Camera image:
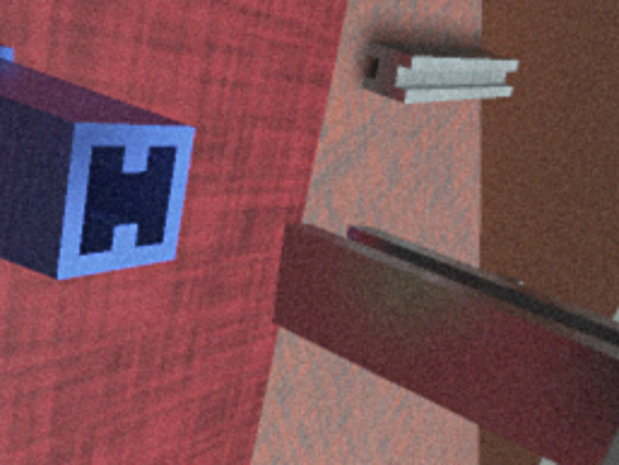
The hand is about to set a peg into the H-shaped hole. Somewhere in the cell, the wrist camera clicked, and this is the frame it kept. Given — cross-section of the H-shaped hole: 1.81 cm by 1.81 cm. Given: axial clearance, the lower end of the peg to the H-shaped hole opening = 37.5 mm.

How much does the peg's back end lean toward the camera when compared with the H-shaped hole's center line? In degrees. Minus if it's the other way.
21.4
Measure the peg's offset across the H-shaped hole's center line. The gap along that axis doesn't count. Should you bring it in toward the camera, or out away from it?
Out away from it
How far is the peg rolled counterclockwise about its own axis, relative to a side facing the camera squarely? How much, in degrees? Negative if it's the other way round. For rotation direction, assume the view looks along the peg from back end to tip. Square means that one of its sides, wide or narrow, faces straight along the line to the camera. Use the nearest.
20.9
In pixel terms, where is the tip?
(322, 272)
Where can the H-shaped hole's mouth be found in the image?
(130, 198)
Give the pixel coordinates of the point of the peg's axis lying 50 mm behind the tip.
(568, 380)
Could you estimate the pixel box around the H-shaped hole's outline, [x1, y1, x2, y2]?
[79, 145, 176, 254]
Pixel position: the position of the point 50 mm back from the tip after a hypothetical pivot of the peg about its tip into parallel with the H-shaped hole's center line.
(612, 379)
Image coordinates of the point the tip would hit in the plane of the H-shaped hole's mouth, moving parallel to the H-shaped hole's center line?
(115, 196)
